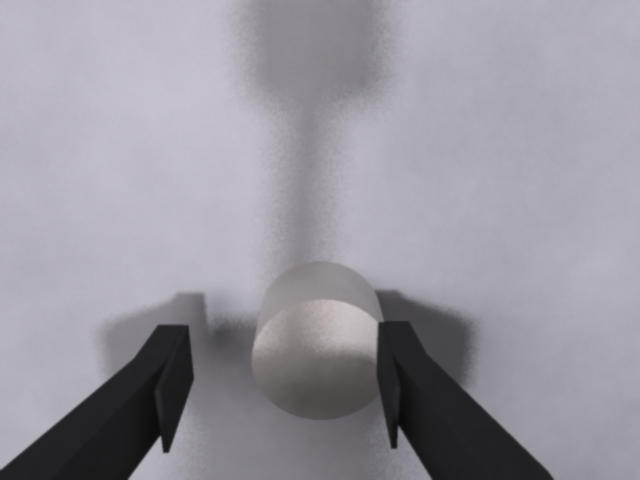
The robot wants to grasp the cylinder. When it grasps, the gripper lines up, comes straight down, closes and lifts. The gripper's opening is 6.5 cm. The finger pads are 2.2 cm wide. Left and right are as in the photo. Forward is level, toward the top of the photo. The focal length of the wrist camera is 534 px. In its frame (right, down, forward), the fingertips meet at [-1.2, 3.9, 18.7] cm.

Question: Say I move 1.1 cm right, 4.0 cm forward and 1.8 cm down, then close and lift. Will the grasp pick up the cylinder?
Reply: No.
